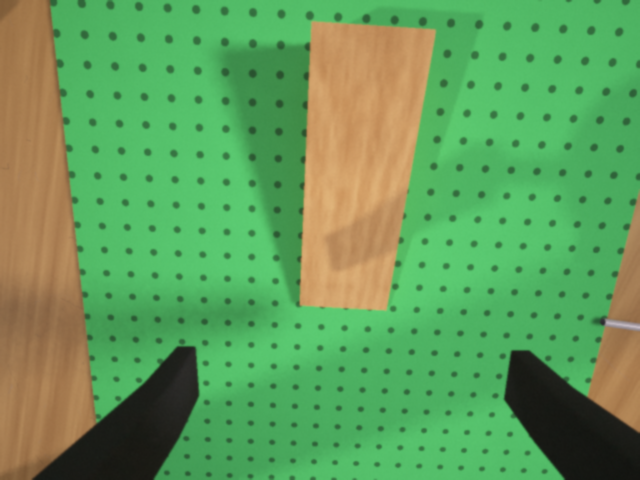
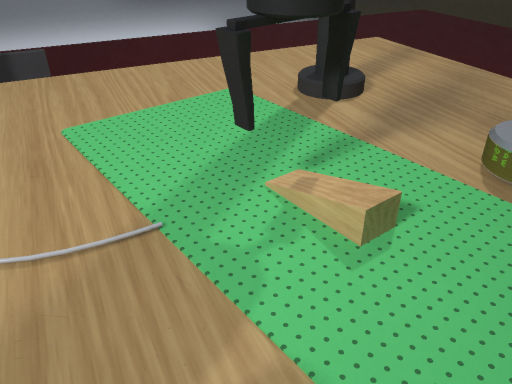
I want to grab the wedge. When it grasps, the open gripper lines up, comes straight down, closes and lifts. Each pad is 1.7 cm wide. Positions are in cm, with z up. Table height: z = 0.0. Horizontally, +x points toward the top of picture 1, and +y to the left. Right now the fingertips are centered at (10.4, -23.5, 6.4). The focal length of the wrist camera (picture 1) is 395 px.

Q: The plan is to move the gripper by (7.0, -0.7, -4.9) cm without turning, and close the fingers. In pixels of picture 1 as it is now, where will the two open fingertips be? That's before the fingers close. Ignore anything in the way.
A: (241, 127) and (486, 130)

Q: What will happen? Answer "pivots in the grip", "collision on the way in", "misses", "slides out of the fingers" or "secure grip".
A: secure grip
